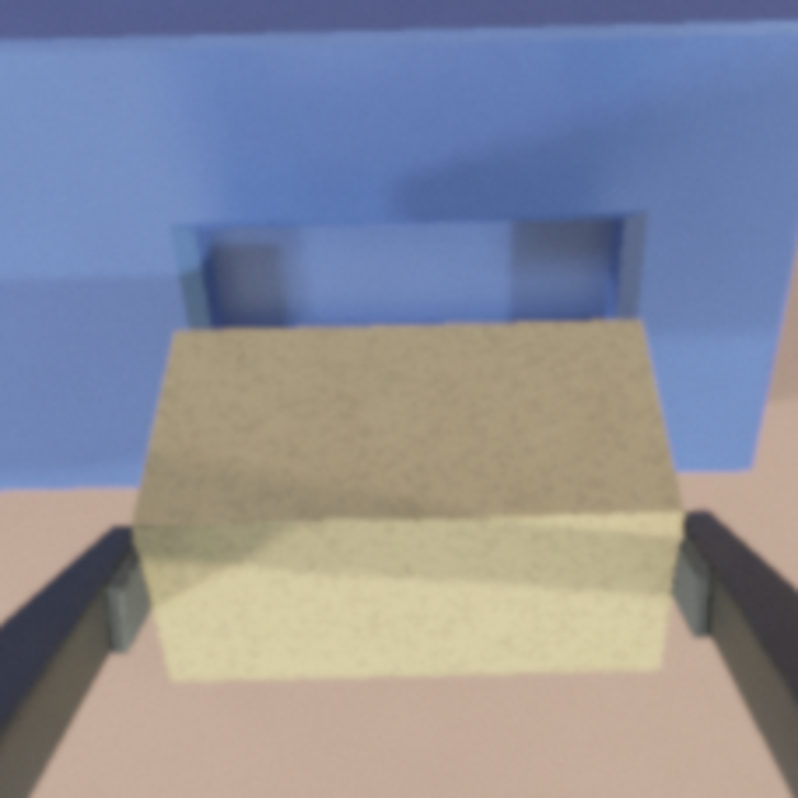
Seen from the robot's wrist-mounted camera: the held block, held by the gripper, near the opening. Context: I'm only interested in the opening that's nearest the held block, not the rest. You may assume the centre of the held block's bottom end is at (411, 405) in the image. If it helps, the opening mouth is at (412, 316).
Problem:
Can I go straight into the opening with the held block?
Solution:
Yes. It's lined up and straight, so slide it straight in.
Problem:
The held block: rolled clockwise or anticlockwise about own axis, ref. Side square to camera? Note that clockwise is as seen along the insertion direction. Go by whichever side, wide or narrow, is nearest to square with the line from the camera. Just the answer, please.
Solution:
Anticlockwise
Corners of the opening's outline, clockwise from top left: (191, 240), (627, 228), (612, 385), (218, 395)
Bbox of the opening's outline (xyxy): [191, 228, 627, 395]
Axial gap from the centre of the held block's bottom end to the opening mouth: 14.7 mm
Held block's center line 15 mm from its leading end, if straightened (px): (412, 514)
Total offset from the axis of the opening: 0.2 mm
